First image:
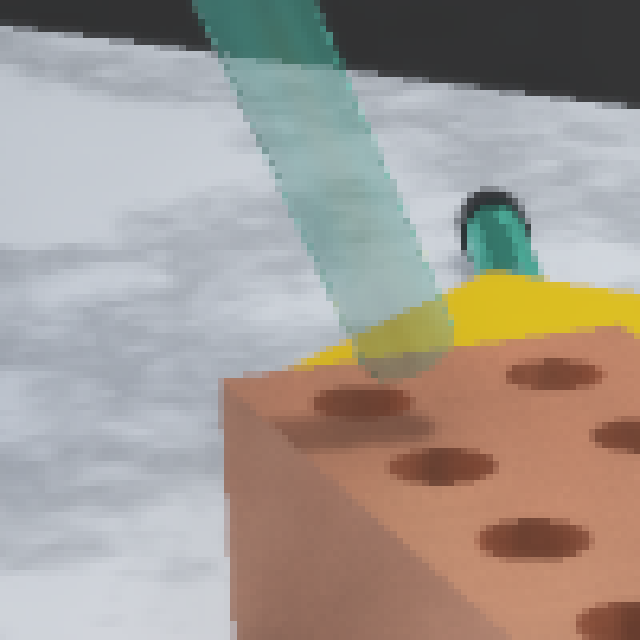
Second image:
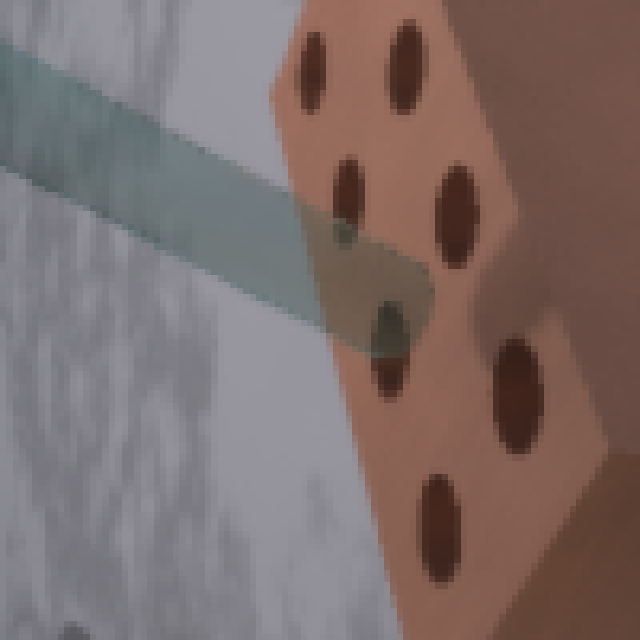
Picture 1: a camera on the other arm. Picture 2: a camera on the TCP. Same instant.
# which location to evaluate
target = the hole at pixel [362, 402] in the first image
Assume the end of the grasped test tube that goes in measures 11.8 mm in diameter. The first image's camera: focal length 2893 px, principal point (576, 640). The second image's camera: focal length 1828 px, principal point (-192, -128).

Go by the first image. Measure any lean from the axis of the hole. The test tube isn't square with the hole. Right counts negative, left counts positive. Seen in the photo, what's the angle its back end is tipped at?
20°
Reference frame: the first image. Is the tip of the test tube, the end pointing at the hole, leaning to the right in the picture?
Yes
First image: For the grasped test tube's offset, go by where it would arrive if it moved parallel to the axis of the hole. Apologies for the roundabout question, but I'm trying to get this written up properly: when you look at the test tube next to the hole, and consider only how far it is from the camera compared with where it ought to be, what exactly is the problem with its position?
It's too close to the camera
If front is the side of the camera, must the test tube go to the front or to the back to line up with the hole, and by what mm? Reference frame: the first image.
To the back, 10 mm.
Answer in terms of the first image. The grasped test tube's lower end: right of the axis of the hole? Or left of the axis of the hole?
right
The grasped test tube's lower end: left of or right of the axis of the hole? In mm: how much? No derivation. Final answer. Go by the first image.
6 mm right
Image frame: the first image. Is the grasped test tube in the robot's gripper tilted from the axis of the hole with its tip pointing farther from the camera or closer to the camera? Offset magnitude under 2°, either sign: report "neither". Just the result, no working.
farther
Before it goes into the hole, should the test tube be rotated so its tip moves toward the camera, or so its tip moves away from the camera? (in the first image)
It should be rotated so its tip moves toward the camera.
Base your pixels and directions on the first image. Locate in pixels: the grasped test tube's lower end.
(411, 352)
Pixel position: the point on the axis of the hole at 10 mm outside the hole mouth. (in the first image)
(360, 321)
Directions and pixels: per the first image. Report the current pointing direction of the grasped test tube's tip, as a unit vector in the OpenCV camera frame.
[0.33, 0.74, 0.58]
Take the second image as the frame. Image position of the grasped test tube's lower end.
(401, 312)
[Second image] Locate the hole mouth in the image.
(516, 395)
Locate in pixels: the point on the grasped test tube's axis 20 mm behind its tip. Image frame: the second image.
(258, 237)
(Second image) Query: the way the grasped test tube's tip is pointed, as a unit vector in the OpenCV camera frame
[0.86, 0.46, 0.22]
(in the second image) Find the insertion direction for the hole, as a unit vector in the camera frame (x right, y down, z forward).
[0.99, 0.11, 0.05]
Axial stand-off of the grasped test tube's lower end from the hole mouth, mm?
9 mm
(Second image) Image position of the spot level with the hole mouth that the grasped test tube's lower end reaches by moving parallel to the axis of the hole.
(481, 320)
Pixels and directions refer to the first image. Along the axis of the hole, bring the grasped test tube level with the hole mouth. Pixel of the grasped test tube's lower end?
(412, 428)
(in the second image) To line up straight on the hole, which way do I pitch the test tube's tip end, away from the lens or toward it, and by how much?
Toward the lens, 15°
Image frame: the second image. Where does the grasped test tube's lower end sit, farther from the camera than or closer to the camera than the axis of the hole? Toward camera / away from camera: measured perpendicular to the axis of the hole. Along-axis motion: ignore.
farther
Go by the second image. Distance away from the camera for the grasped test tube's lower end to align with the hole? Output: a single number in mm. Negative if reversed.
-9
